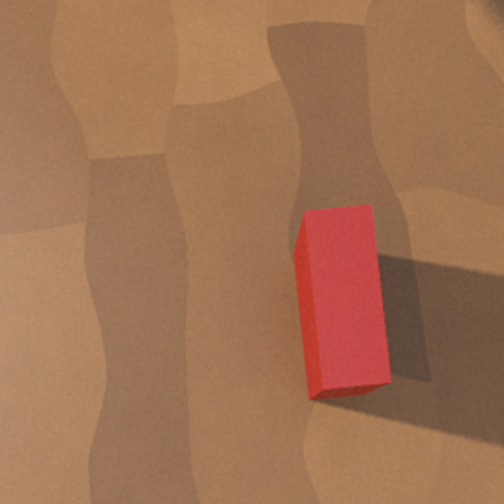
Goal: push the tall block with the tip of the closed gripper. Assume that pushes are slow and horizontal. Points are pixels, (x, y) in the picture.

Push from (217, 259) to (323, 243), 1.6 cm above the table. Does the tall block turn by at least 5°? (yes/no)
yes
